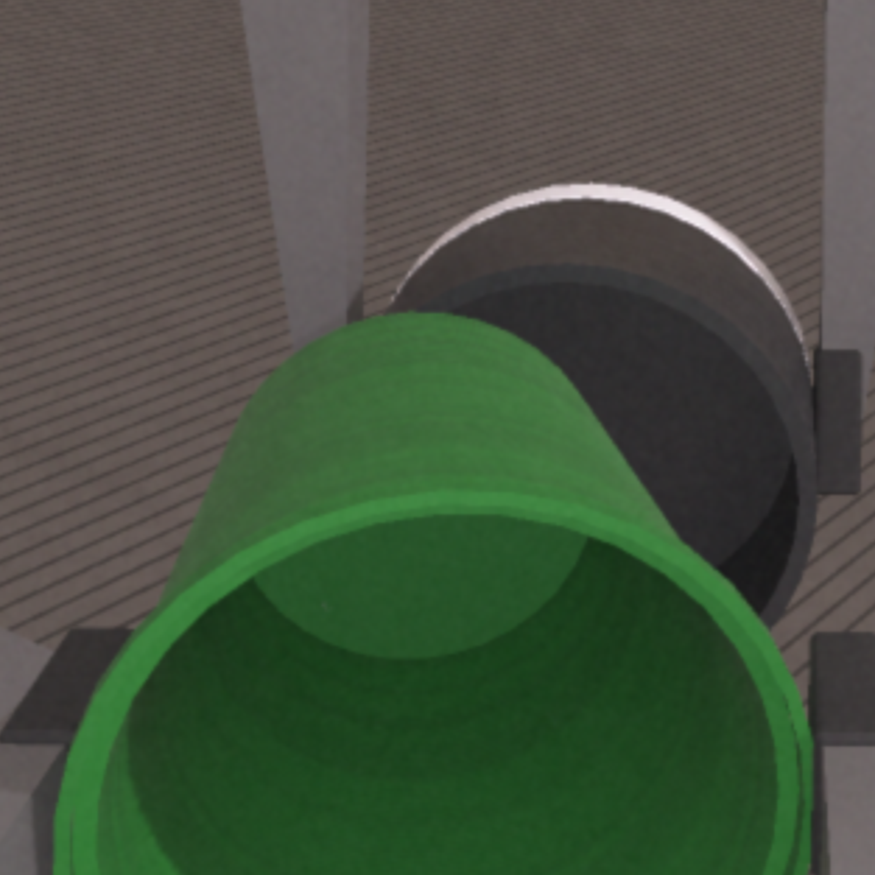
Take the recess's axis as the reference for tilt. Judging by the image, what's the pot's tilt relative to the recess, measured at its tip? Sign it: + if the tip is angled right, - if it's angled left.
-10°

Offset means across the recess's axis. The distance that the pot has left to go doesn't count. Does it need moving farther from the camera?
Yes.

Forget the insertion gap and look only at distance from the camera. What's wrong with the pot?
Too close to the camera.

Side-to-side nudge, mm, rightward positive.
14.9 mm
